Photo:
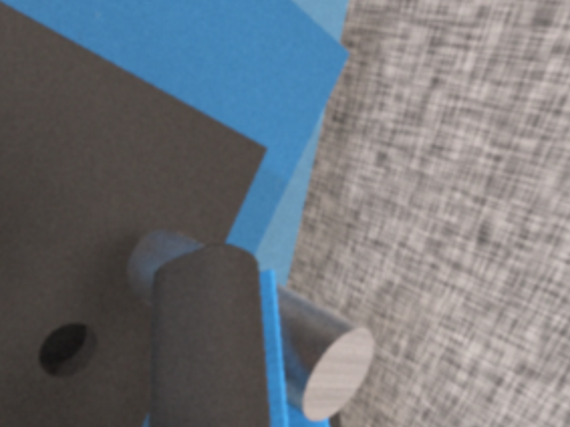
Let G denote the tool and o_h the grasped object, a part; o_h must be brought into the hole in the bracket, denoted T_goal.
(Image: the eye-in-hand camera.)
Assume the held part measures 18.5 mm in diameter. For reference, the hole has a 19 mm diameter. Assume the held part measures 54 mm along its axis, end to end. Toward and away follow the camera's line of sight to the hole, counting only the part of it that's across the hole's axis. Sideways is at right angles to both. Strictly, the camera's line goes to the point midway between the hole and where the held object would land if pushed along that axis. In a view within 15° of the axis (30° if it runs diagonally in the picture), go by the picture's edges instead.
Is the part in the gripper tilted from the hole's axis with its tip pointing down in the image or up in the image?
down
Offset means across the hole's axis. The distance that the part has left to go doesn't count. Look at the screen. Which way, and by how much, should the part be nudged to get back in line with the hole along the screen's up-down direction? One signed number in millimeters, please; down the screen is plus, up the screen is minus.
+33 mm
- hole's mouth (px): (68, 350)
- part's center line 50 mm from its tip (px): (321, 364)
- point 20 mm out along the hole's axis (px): (99, 387)
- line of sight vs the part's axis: 42°
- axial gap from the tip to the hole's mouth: 27 mm
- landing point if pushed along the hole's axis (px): (107, 227)
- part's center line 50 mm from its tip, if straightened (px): (309, 376)
